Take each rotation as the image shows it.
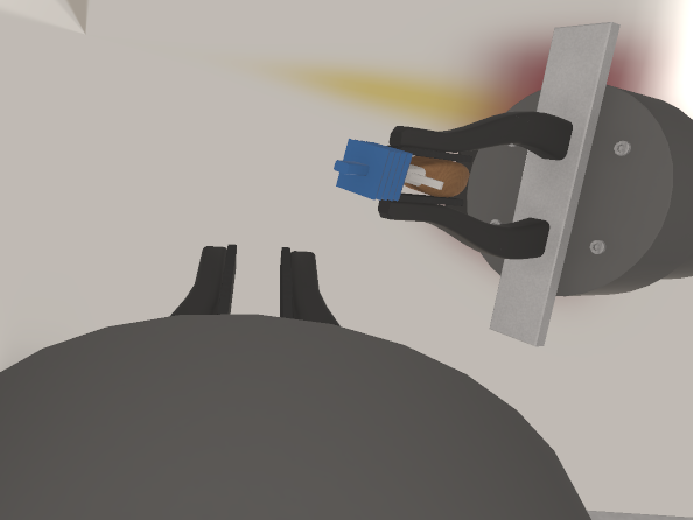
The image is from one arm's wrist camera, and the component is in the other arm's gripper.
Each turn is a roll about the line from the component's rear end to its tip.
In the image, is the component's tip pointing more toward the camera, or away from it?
toward
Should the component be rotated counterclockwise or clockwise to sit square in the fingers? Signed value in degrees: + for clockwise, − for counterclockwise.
-8
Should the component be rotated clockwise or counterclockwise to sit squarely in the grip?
counterclockwise
